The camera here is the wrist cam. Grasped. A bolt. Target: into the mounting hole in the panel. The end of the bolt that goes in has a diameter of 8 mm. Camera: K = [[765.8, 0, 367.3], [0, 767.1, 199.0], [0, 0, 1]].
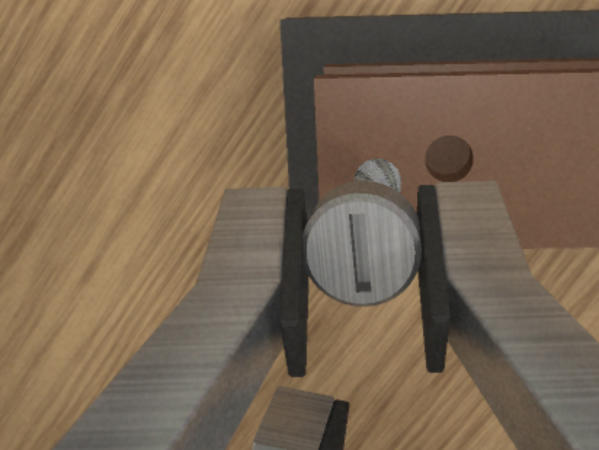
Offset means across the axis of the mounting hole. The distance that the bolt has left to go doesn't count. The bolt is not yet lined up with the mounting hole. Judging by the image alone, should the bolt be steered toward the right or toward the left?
Toward the right
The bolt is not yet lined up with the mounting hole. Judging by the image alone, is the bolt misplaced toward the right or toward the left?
Toward the left
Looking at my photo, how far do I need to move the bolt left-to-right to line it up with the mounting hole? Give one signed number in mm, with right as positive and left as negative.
+12 mm
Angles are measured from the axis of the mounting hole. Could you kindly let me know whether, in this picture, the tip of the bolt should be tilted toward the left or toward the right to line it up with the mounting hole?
The tip should be tilted toward the left.
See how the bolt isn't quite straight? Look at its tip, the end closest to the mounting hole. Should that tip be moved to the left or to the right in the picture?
Left
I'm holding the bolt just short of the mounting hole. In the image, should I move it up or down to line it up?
up
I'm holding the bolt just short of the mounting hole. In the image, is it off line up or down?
down
